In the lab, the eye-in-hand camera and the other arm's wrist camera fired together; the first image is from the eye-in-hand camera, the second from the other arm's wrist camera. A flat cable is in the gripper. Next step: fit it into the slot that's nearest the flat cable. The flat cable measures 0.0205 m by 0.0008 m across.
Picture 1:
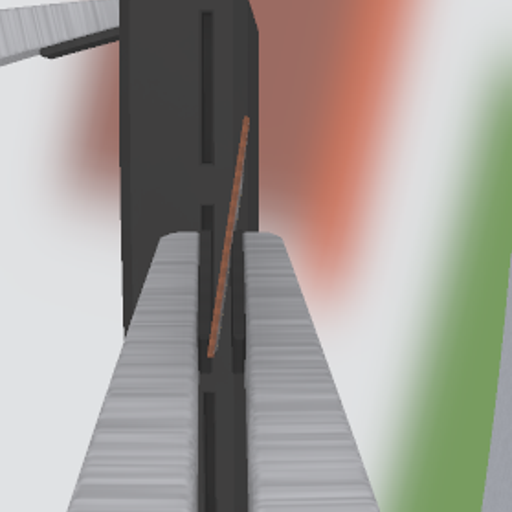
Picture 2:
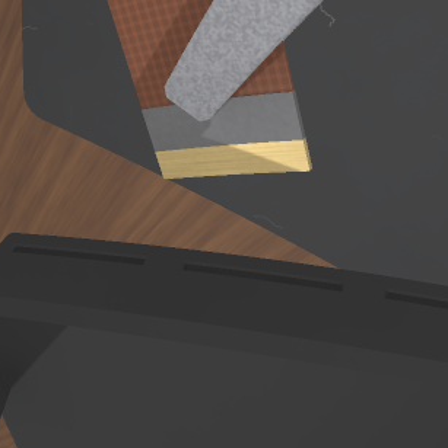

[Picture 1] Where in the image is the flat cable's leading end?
(226, 267)
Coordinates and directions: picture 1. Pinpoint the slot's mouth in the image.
(207, 281)
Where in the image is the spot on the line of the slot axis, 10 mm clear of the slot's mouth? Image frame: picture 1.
(200, 294)
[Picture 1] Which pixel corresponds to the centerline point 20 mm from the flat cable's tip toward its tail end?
(227, 252)
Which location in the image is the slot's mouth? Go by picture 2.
(260, 274)
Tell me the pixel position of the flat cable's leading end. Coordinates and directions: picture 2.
(234, 173)
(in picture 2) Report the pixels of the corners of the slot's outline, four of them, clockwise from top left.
(185, 261), (342, 283), (340, 290), (182, 268)
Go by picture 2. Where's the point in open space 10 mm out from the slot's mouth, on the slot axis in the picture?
(258, 210)
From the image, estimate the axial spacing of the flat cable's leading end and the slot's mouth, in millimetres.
12.8
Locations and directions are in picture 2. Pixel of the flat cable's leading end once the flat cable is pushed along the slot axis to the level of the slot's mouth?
(238, 255)
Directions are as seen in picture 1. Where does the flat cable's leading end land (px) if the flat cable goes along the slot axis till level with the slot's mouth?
(233, 253)
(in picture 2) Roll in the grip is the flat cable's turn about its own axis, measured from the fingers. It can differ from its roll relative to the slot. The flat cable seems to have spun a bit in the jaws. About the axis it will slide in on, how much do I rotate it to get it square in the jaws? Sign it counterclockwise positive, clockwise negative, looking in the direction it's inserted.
9°
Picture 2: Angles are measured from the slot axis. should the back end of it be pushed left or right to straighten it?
right
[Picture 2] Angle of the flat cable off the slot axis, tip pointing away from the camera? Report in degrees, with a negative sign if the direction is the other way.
-8
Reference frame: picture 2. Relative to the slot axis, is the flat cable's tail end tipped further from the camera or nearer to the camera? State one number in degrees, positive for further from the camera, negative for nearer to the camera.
8
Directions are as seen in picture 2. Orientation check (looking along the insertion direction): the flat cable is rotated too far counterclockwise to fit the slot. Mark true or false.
False
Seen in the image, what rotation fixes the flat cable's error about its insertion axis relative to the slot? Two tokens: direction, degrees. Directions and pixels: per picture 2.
anticlockwise 8
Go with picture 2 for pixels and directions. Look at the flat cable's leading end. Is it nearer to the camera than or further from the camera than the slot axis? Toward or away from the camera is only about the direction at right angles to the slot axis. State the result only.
further
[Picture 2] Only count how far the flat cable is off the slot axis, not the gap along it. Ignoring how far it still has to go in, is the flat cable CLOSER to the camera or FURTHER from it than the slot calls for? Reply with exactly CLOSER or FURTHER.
FURTHER
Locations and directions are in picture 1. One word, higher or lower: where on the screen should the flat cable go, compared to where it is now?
lower
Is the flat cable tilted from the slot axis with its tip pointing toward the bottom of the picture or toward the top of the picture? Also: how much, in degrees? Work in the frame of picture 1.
13° down
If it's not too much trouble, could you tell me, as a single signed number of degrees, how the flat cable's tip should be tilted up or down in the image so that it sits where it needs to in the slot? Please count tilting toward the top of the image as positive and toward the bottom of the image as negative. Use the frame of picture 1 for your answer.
+13°
